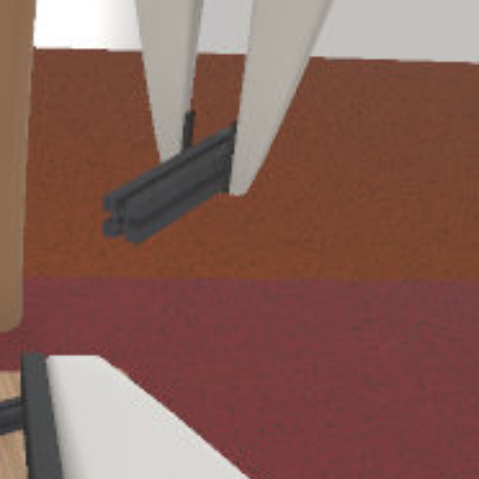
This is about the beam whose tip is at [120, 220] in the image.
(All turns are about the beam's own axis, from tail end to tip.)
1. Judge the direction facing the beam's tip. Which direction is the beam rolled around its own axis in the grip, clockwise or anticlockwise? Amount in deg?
4.5° anticlockwise
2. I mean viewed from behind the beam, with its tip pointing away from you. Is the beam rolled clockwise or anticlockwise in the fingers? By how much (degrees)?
4.5° clockwise
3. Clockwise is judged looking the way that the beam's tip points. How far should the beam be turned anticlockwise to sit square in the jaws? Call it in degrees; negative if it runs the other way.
4.5
